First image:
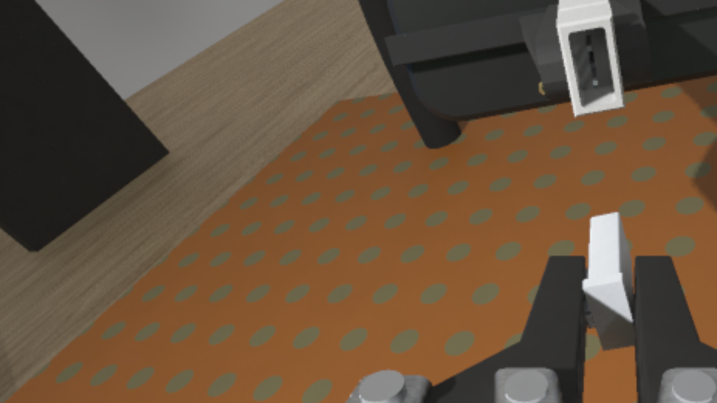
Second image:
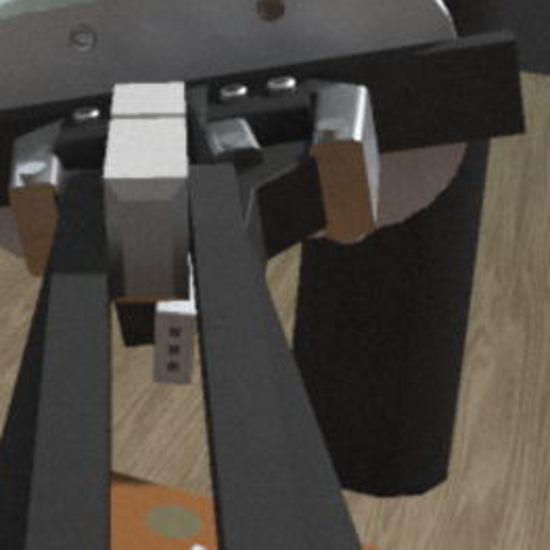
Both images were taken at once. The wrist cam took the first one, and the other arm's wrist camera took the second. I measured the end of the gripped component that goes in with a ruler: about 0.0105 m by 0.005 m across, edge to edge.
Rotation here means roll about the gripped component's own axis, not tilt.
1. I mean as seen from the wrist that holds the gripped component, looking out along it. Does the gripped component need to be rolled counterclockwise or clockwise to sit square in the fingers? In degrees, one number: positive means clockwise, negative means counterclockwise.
13.0
